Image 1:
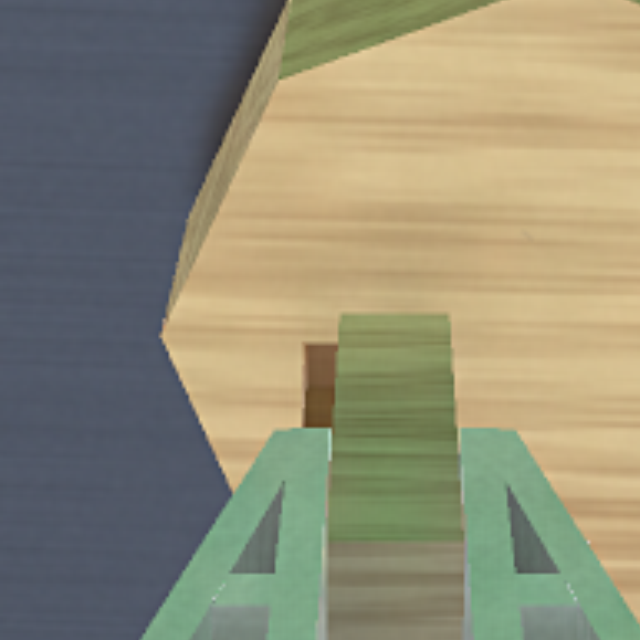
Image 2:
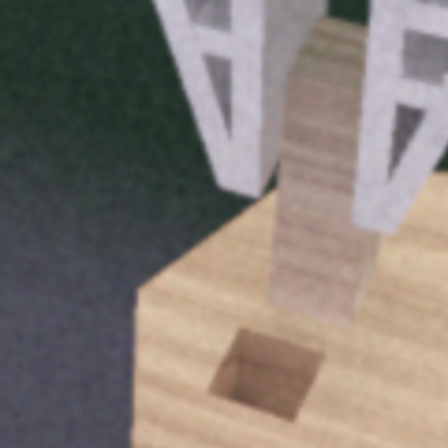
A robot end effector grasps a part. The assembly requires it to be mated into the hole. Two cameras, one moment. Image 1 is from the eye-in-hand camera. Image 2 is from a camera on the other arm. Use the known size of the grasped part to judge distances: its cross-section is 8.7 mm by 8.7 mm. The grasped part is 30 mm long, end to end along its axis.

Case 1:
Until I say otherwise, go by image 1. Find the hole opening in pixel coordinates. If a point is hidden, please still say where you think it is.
(358, 394)
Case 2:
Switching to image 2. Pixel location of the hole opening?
(266, 373)
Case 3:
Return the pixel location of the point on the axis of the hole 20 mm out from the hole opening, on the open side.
(276, 241)
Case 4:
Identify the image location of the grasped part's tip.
(322, 286)
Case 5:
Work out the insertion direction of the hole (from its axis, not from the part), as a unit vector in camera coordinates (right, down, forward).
[0.04, 0.65, 0.76]
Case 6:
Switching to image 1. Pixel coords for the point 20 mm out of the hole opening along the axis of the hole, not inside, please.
(353, 545)
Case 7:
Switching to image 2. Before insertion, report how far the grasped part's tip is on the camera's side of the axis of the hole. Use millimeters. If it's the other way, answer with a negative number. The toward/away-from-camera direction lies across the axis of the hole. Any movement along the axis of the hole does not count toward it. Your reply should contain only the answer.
-6
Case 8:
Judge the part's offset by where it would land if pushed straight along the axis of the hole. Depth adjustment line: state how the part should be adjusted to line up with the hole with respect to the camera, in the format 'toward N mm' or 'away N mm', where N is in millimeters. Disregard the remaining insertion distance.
toward 6 mm
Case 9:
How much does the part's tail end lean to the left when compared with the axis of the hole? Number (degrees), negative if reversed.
-1
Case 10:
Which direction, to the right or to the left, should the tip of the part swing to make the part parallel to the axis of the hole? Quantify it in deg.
right, 1 degree
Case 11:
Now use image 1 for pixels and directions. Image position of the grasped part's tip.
(394, 364)
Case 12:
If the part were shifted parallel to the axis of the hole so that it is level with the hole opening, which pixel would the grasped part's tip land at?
(394, 317)
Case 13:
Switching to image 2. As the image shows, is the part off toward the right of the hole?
Yes
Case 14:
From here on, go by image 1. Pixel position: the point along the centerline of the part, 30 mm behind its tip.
(395, 602)
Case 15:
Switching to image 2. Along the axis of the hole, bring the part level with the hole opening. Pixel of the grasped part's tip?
(317, 331)
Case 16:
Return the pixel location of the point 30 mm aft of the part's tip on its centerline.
(350, 55)
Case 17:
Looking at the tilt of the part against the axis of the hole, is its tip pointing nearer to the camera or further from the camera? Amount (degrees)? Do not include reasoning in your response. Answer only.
nearer, 2 degrees
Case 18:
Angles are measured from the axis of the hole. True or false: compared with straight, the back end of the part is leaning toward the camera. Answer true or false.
false
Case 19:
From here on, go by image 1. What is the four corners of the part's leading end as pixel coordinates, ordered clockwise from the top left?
(339, 313), (449, 313), (448, 413), (340, 413)
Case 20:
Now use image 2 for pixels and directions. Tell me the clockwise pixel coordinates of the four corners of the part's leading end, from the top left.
(295, 246), (376, 269), (350, 328), (267, 303)
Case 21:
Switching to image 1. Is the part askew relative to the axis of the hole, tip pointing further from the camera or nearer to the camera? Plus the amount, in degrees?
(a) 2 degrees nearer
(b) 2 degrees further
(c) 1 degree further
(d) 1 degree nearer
b
